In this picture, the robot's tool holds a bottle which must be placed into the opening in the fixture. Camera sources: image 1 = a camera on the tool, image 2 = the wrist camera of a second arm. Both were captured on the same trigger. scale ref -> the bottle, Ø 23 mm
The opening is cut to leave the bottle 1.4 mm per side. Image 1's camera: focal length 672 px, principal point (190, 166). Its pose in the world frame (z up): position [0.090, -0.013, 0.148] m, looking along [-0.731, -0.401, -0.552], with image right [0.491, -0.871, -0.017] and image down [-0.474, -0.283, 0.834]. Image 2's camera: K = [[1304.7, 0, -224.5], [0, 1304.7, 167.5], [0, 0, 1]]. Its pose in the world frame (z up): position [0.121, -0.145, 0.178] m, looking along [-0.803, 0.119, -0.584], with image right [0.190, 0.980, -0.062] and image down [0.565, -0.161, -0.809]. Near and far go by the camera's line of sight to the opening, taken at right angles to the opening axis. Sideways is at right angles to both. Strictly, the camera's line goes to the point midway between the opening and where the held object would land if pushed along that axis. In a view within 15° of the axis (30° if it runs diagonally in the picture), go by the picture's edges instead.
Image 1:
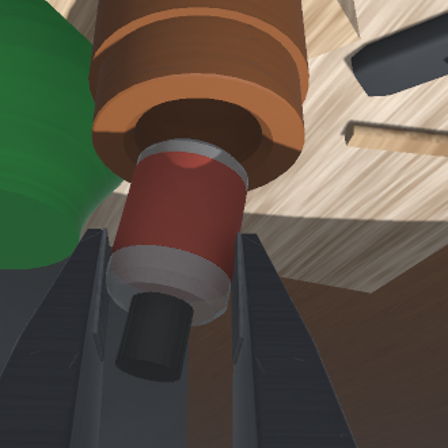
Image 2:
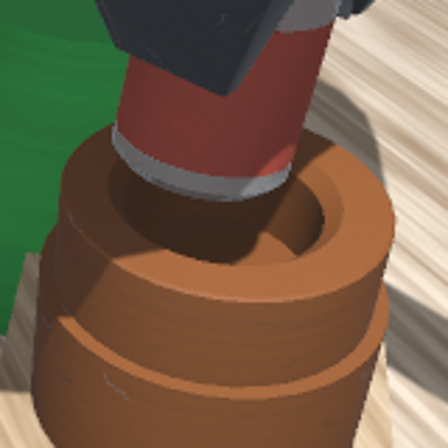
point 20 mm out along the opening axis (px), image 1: (196, 233)
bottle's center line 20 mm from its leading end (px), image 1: (174, 252)

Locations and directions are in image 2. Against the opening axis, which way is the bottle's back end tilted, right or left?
right

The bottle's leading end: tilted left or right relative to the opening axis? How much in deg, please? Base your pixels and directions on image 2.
left, 5°
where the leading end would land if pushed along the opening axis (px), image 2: (193, 175)
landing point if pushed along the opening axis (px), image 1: (194, 159)

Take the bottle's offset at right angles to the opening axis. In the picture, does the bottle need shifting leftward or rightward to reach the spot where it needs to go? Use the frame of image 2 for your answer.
It needs shifting rightward.

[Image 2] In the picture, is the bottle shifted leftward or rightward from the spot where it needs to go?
It's shifted leftward.

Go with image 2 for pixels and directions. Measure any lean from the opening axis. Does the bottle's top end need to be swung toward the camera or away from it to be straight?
The top end needs to be swung toward the camera.

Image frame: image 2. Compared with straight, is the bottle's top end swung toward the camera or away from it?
The top end is swung away from the camera.
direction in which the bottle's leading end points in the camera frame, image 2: [-0.07, 0.87, 0.49]
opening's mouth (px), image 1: (197, 145)

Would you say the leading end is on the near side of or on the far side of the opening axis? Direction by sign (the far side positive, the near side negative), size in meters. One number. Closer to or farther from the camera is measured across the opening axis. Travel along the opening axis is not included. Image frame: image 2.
0.0031
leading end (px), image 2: (195, 164)
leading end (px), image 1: (194, 166)
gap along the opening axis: 0.0018 m
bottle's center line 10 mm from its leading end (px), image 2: (213, 98)
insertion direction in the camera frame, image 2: [0.06, 0.81, 0.58]
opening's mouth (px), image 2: (223, 193)

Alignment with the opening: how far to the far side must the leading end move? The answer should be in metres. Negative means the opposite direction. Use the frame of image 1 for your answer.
-0.0051

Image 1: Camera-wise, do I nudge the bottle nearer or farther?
nearer

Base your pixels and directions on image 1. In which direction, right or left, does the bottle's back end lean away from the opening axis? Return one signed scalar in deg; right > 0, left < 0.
-10
